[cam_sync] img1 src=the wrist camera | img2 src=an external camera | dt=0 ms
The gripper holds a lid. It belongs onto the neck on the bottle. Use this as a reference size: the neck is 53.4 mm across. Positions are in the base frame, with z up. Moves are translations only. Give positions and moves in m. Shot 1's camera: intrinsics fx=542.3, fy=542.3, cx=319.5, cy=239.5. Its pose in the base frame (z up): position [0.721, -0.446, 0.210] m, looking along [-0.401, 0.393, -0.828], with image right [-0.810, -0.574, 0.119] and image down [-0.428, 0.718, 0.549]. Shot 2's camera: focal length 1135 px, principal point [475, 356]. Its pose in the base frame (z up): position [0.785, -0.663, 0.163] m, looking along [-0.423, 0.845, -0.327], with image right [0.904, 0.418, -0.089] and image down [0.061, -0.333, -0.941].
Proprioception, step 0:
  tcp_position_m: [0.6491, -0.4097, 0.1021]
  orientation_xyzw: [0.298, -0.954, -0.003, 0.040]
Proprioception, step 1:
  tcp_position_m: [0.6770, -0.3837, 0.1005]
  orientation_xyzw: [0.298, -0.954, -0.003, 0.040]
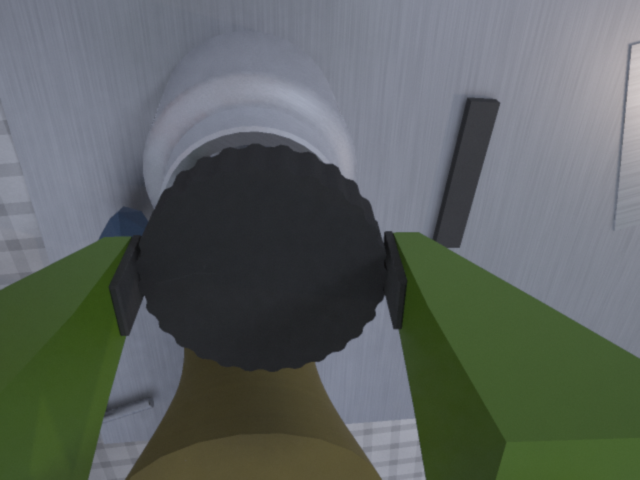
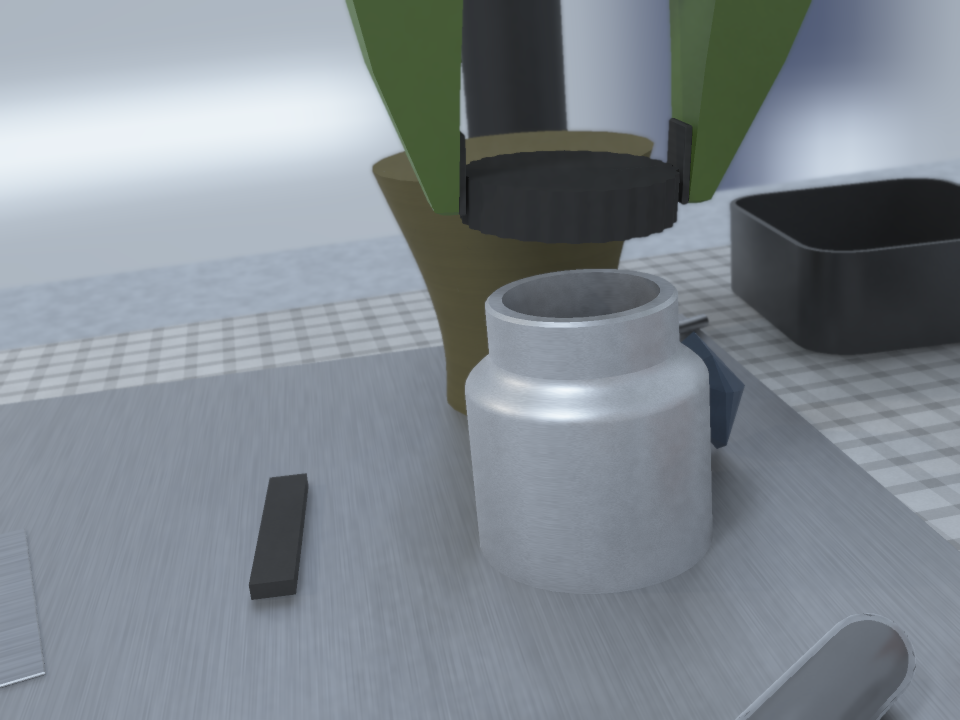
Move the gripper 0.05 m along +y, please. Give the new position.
[0.6770, -0.3337, 0.1005]
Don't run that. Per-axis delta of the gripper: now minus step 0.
[0.0279, 0.0260, -0.0016]
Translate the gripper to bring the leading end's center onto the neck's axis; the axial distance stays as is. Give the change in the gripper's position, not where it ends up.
[0.0008, 0.0037, 0.0000]
